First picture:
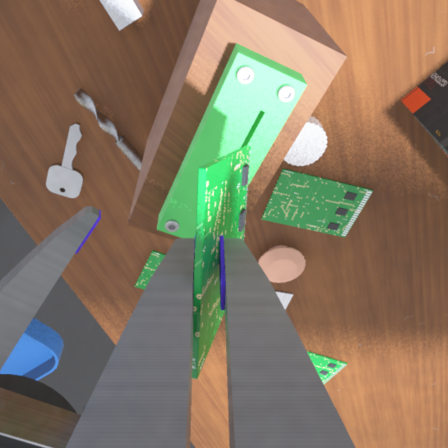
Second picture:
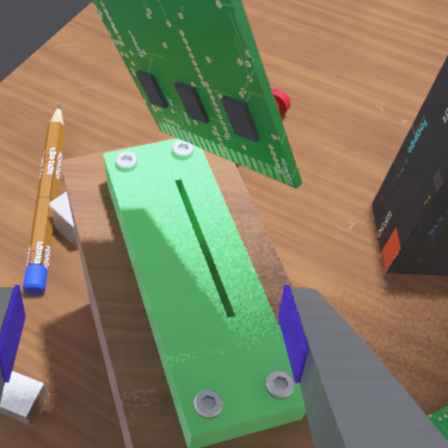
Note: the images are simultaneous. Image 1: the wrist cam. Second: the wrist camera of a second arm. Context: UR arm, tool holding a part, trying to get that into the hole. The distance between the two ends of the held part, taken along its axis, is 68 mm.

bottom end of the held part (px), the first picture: (243, 210)
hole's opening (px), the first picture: (236, 159)
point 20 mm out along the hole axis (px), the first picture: (239, 186)
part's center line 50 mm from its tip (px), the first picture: (215, 253)
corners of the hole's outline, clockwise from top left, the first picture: (260, 110), (265, 112), (216, 202), (212, 200)
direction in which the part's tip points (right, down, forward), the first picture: [0.21, -0.26, 0.94]
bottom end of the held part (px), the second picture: (222, 154)
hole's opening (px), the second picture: (202, 242)
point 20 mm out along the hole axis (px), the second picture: (208, 191)
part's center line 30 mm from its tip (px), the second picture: (161, 19)
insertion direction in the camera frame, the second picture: [0.01, 0.51, 0.86]
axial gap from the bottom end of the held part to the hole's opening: 32.6 mm
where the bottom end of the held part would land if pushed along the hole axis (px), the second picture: (209, 245)
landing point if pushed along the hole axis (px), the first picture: (238, 163)
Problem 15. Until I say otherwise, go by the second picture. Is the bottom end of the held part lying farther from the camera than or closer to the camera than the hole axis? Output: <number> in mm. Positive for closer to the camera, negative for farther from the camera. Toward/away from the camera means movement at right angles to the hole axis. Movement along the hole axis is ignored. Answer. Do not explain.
+0.5
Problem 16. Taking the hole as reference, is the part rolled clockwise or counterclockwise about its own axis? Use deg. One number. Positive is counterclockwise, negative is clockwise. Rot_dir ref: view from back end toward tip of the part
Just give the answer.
+24
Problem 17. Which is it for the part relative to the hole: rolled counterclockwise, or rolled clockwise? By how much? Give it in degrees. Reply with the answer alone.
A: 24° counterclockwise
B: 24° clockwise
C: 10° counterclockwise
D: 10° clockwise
A
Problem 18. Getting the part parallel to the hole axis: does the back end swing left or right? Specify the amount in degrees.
right, 26°
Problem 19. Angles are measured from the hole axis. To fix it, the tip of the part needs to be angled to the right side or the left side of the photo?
It needs to be angled to the left side.
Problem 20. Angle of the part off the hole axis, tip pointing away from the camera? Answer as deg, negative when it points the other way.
-7
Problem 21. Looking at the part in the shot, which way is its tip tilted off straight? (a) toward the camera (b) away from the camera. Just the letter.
a
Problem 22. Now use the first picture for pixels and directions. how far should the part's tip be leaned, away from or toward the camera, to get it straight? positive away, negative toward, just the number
-25°
